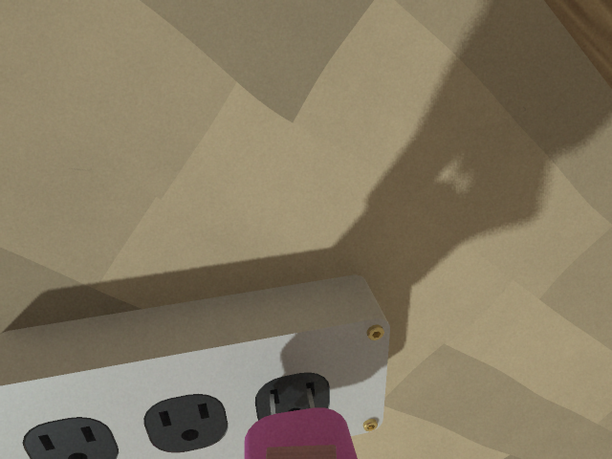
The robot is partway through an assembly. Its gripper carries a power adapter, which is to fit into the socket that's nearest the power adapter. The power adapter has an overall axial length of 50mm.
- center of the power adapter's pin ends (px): (291, 409)
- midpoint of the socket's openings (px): (293, 402)
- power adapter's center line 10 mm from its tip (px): (295, 431)
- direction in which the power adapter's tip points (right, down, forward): [-0.14, -0.33, 0.93]
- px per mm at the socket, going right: 2.8
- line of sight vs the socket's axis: 52.4 deg
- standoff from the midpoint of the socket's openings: 4 mm
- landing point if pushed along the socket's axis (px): (289, 400)
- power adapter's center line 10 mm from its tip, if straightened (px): (297, 435)
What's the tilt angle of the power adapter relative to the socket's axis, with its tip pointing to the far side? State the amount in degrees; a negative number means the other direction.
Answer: 11.3
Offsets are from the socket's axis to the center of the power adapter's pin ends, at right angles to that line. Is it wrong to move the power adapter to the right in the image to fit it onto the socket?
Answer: No
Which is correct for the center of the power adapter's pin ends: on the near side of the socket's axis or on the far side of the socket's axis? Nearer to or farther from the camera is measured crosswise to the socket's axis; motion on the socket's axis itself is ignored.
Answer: near side
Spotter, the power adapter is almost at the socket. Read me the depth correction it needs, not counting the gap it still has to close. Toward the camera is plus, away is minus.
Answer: -2 mm
